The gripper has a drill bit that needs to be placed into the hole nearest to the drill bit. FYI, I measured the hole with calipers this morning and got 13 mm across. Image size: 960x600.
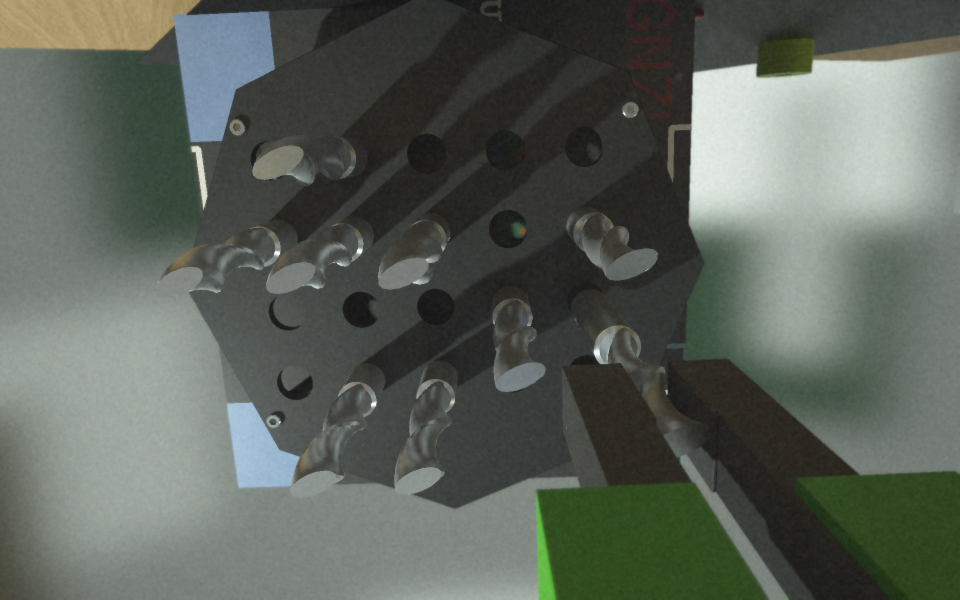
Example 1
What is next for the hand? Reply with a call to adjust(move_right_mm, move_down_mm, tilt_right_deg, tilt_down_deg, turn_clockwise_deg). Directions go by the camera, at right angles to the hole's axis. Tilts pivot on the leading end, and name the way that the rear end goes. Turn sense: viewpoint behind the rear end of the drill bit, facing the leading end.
adjust(0.0, 0.1, -1, -1, 0)
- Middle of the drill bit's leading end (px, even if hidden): [589, 307]
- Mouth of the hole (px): [586, 301]
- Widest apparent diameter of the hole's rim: 38 px
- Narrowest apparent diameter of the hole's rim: 36 px
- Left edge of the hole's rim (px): [567, 301]
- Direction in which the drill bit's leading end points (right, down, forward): [-0.01, -0.24, 0.97]
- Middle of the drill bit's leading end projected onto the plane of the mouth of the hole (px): [585, 300]
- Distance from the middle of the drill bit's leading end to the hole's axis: 0 mm
